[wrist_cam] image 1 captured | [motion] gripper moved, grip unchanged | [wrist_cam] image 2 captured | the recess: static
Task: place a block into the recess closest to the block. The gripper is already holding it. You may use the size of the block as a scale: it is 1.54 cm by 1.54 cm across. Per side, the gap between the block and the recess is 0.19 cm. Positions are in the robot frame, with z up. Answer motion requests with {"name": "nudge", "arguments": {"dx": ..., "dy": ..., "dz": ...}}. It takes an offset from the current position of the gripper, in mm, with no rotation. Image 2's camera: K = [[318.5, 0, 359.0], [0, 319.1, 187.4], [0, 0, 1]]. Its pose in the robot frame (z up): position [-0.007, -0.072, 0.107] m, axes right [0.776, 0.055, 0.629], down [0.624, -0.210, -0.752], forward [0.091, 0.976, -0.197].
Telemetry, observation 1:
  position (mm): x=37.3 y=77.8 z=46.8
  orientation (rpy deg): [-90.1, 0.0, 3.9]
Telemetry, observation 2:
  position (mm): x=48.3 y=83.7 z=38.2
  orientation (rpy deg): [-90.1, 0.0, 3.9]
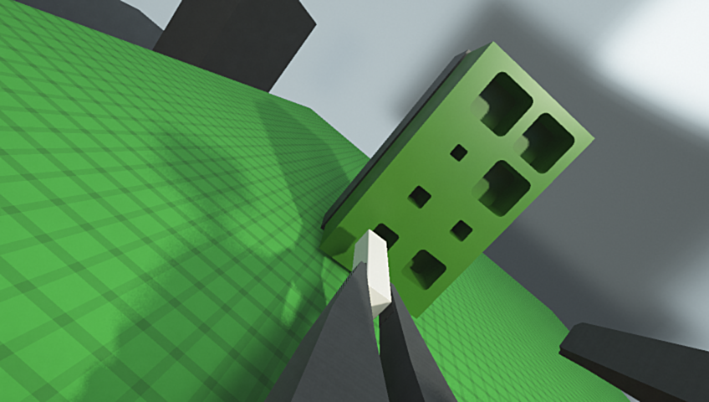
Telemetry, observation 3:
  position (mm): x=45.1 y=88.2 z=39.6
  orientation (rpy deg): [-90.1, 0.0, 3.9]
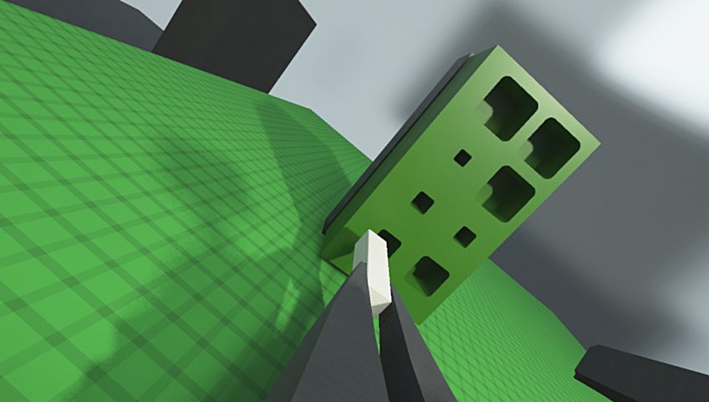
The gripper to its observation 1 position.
{"name": "nudge", "arguments": {"dx": -7.8, "dy": -10.4, "dz": 7.2}}
